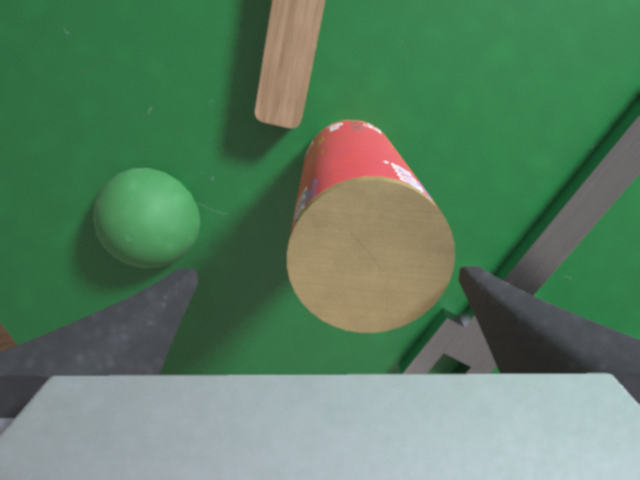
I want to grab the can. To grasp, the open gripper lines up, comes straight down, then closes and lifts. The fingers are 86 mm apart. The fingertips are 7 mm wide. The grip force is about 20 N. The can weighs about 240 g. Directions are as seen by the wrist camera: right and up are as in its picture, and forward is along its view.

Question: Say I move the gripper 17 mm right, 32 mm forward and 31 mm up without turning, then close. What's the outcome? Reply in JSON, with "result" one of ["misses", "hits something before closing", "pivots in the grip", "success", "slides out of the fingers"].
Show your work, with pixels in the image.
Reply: Open fingertips: [260, 191] and [475, 189]
Their height above the table: 89 mm
Way in: clear.
The fingers overlap it by 45 mm from their tips.
Width at the pads: 52 mm
Once gripped, the pads press on it about 5° from head-on.
Weight: about 240 g
Center of mass: [356, 199], 10 mm horizontally from the middle of where it's gripped
The pads can hold that.
Answer: {"result": "success"}

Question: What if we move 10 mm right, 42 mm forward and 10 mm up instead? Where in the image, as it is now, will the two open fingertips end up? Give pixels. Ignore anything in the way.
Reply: [247, 244] and [450, 242]

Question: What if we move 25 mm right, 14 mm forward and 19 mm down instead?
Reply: [277, 326] and [516, 325]

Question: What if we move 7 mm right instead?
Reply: [217, 276] and [478, 274]

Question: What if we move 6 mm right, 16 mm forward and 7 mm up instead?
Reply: [226, 253] and [461, 251]

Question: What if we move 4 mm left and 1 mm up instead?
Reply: [186, 272] and [447, 270]

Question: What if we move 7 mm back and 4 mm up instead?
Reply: [191, 264] and [465, 261]

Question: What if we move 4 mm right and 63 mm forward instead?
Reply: [242, 265] and [425, 264]
